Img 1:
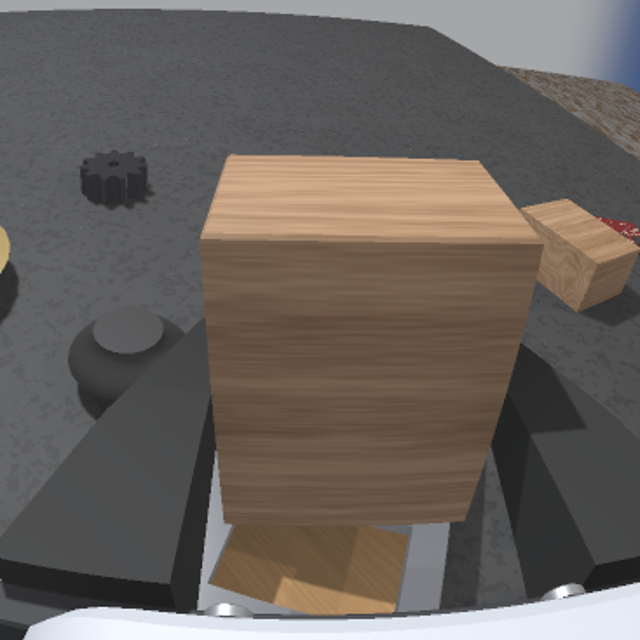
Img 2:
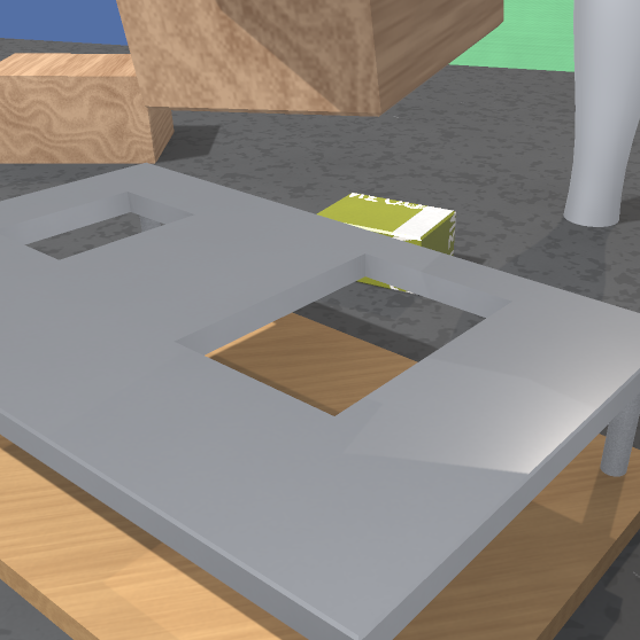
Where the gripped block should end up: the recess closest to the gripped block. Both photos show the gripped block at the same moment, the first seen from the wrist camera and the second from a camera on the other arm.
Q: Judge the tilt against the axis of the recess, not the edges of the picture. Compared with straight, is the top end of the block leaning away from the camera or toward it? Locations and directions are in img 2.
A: Toward
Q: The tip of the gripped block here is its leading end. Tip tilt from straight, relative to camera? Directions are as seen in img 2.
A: 2° away from the camera.
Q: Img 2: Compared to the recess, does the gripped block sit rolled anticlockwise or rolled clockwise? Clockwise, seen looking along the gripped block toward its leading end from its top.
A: Anticlockwise
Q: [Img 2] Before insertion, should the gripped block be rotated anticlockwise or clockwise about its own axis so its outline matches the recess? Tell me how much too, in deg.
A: 14 deg clockwise
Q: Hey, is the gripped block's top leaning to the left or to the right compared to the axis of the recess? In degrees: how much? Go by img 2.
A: 7 deg left
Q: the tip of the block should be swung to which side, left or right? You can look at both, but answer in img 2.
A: left
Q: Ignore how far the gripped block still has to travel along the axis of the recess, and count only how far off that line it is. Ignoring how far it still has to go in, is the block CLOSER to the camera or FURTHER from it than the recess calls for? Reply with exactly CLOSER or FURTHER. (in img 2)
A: FURTHER
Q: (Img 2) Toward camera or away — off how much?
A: 0.7 mm away from the camera.
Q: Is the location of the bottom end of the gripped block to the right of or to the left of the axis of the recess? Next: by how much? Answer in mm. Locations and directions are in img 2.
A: 1.2 mm left
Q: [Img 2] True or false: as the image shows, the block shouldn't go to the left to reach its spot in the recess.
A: True
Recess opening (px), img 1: (316, 556)
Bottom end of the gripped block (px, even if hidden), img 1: (341, 466)
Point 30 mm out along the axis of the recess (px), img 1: (333, 498)
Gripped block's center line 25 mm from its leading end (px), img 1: (350, 381)
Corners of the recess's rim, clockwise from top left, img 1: (249, 484), (413, 526), (393, 633), (207, 583)
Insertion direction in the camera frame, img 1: [-0.10, 0.86, 0.50]
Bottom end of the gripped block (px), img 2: (342, 63)
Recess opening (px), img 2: (352, 320)
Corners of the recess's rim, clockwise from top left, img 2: (174, 341), (365, 253), (512, 301), (334, 416)
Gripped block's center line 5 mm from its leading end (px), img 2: (337, 26)
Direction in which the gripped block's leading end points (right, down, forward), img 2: [0.09, 0.80, 0.59]
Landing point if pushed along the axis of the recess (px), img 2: (345, 318)
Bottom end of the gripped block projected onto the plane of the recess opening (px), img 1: (316, 552)
